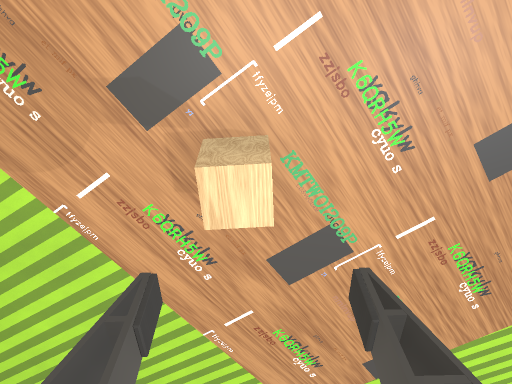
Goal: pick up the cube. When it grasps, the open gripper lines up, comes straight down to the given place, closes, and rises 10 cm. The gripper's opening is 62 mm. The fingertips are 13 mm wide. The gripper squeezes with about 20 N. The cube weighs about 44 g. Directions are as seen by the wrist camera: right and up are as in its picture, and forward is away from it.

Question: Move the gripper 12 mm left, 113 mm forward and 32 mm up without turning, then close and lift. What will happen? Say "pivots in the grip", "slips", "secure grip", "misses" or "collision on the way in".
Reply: secure grip
